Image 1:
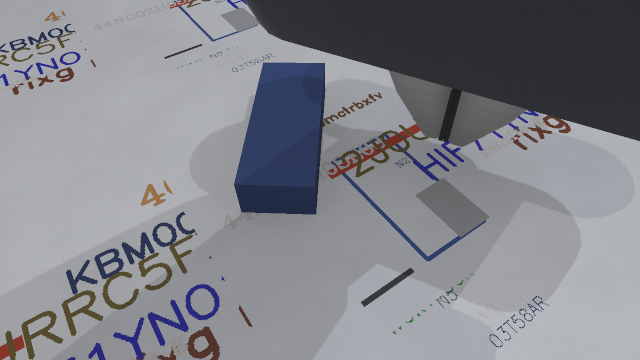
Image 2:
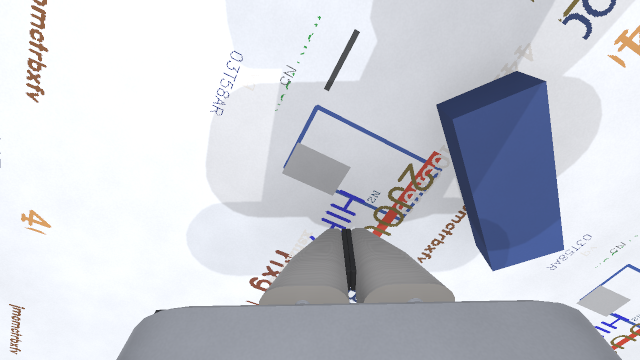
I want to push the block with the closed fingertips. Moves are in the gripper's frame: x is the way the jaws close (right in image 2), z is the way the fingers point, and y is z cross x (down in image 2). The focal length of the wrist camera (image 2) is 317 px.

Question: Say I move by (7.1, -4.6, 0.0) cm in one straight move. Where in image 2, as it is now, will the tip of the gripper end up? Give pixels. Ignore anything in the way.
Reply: (528, 141)

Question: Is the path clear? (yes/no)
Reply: no
